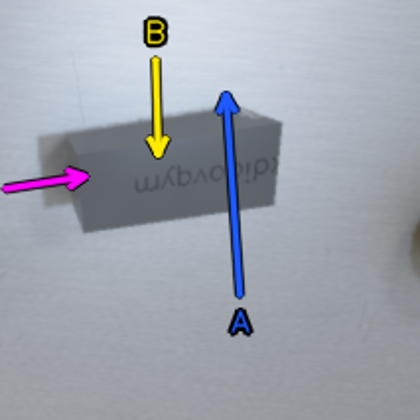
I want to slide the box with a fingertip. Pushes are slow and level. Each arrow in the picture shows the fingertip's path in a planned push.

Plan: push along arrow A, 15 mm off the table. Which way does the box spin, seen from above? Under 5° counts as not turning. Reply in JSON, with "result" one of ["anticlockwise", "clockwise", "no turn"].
{"result": "anticlockwise"}
